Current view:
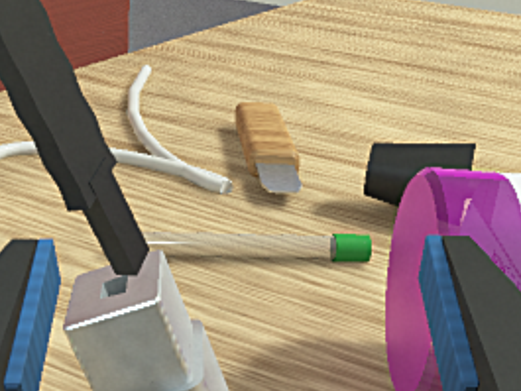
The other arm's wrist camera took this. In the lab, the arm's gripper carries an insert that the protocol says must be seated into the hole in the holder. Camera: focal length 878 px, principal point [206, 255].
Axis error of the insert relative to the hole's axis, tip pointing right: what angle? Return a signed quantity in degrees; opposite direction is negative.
3

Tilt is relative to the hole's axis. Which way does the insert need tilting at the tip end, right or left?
Left

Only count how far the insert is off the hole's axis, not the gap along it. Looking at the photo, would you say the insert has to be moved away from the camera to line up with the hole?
Yes

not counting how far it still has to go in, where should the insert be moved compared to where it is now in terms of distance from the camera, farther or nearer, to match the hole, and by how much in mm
farther, 8 mm

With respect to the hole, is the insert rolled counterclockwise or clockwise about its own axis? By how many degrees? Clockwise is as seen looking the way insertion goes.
21 deg clockwise

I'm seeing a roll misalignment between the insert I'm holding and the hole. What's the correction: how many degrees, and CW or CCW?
21° CCW

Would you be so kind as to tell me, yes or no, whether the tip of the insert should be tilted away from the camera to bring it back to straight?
No
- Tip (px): [132, 264]
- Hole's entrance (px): [114, 286]
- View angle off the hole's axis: 66 deg

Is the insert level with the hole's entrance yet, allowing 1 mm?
No
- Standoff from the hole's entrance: 6 mm
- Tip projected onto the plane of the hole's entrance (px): [144, 293]
